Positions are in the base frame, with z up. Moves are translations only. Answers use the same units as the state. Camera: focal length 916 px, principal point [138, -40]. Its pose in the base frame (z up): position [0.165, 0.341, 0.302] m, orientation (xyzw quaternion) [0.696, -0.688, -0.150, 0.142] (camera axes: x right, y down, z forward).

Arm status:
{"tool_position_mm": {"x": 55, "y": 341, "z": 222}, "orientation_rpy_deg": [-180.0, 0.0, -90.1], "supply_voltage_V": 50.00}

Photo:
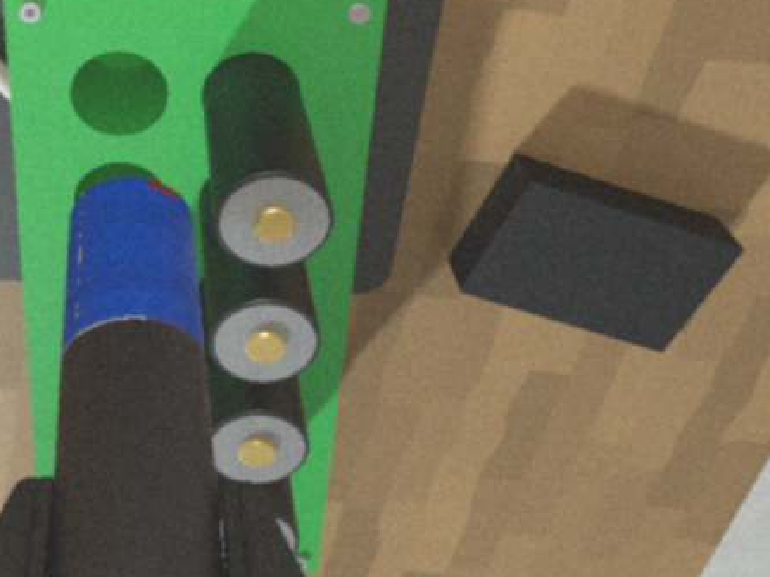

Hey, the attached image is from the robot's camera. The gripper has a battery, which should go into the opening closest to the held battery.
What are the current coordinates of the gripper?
{"x": 55, "y": 341, "z": 222}
